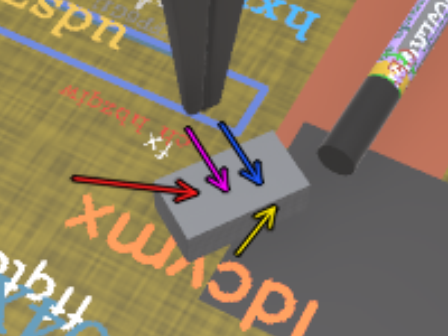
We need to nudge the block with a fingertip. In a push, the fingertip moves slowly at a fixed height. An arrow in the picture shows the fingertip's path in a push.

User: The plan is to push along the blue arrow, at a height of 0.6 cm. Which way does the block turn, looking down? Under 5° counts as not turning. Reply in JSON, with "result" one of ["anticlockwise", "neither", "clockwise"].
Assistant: {"result": "clockwise"}
